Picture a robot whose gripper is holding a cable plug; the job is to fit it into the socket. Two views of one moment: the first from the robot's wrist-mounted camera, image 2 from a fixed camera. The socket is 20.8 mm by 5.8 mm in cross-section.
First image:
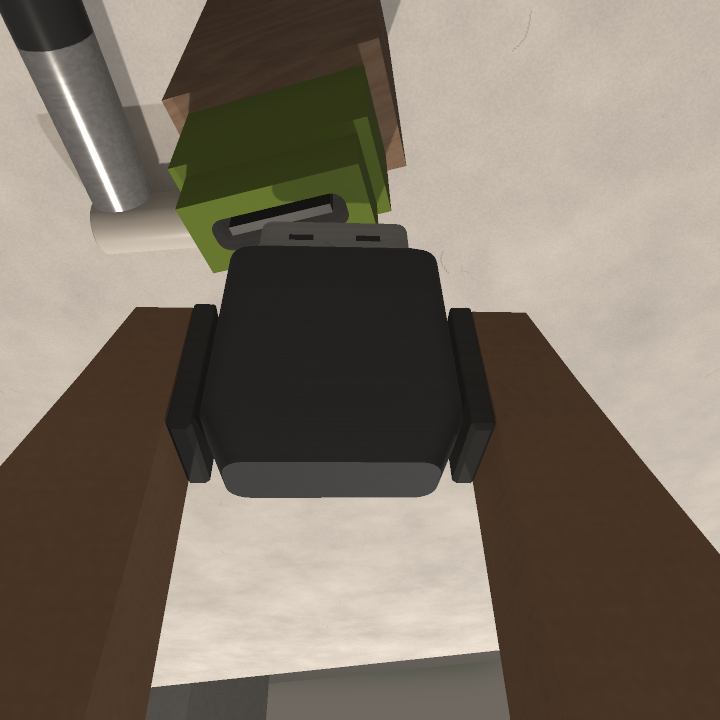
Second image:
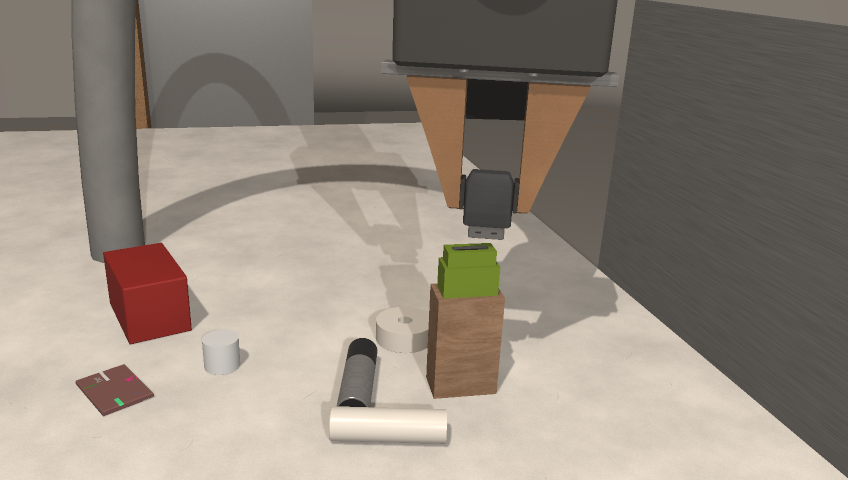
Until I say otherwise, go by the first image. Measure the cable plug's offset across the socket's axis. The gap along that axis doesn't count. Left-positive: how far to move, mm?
8.0 mm

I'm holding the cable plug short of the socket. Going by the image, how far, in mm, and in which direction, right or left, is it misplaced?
8.0 mm, right

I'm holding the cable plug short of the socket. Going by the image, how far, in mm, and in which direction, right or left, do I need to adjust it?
8.0 mm, left

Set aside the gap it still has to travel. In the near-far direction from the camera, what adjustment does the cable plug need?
Move it farther from the camera.

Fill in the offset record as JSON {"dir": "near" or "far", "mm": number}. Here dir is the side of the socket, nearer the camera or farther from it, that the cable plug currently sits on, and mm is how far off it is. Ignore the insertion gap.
{"dir": "near", "mm": 3.0}

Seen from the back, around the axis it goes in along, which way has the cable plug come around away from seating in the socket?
Clockwise

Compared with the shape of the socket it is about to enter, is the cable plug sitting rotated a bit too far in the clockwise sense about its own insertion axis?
Yes
